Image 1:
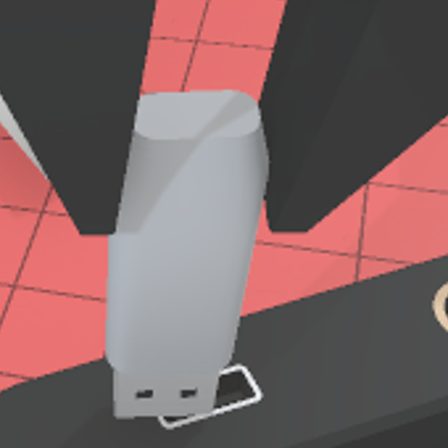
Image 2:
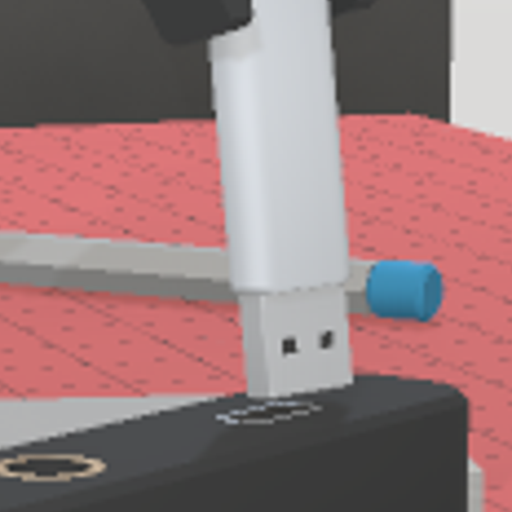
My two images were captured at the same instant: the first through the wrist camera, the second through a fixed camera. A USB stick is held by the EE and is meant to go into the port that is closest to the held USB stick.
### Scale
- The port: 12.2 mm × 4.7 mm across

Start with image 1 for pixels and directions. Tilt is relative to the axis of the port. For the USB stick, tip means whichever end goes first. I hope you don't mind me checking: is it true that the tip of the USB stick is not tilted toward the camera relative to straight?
Yes

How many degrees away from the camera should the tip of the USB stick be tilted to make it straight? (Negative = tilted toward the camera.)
-6°

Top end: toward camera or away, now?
toward

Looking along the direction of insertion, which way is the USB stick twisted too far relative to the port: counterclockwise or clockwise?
clockwise

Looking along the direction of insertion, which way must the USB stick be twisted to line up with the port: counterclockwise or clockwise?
counterclockwise

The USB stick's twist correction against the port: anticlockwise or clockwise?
The twist correction is anticlockwise.

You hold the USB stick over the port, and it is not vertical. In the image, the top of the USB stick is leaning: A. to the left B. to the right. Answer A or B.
B

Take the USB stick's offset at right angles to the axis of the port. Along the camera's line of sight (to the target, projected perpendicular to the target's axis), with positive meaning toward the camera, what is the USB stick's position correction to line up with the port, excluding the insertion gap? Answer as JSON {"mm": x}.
{"mm": -2.4}

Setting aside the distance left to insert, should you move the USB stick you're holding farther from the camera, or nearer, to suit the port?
Farther

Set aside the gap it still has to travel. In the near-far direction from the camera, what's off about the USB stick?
It's too near the camera.

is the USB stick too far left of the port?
yes
